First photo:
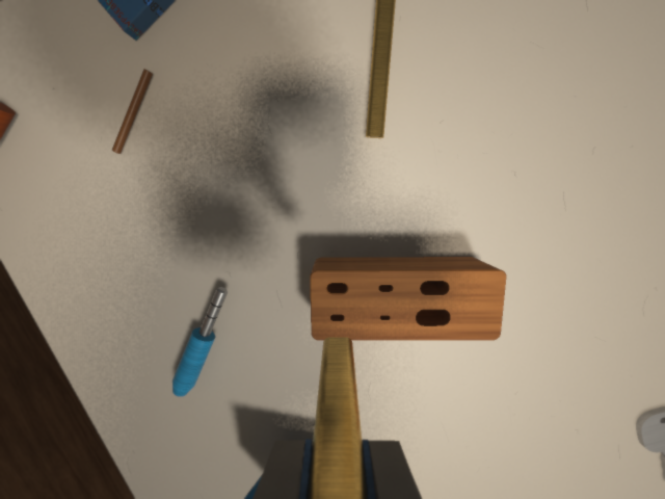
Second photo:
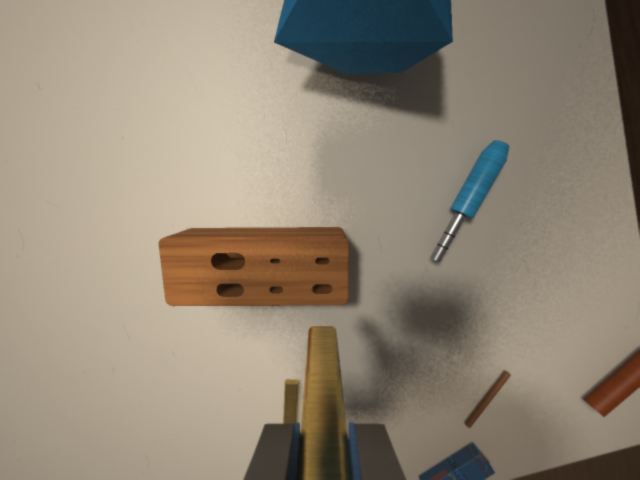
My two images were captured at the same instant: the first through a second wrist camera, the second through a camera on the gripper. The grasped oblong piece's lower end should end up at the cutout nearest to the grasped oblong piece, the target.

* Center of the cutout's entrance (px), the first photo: [337, 288]
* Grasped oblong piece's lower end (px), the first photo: [337, 343]
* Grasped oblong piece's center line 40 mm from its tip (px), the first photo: [337, 445]
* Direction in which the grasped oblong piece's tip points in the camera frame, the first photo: [0.02, -0.17, 0.99]
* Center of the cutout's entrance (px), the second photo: [322, 289]
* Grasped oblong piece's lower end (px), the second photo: [322, 331]
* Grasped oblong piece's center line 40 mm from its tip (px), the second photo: [323, 436]
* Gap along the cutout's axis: 47.3 mm
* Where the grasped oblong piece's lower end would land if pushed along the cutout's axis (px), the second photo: [322, 283]
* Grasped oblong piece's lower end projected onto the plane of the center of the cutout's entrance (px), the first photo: [337, 294]
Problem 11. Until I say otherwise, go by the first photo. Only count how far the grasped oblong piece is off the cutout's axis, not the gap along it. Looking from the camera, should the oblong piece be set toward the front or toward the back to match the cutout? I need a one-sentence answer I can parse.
It should be set toward the front.
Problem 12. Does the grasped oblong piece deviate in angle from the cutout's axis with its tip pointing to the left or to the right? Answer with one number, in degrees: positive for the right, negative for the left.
0
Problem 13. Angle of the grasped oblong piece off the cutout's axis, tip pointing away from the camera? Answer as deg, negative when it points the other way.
1
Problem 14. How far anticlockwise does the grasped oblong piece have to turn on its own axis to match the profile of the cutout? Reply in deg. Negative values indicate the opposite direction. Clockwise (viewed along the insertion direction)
0
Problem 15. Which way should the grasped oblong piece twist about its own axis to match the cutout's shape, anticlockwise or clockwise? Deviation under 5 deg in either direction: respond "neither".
neither
